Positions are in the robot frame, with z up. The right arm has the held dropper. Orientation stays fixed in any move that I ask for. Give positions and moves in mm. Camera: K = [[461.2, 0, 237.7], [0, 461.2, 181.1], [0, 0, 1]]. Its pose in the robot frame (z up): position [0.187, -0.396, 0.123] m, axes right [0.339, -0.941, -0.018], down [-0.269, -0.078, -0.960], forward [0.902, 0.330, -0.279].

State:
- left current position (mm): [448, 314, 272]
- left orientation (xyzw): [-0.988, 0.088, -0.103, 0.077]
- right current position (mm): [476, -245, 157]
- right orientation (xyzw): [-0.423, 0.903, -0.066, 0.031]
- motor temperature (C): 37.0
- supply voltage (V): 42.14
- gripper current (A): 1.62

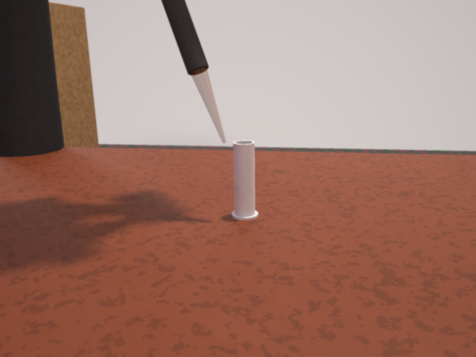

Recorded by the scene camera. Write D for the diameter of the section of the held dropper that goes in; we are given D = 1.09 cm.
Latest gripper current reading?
1.62 A

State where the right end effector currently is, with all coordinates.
[476, -245, 157]
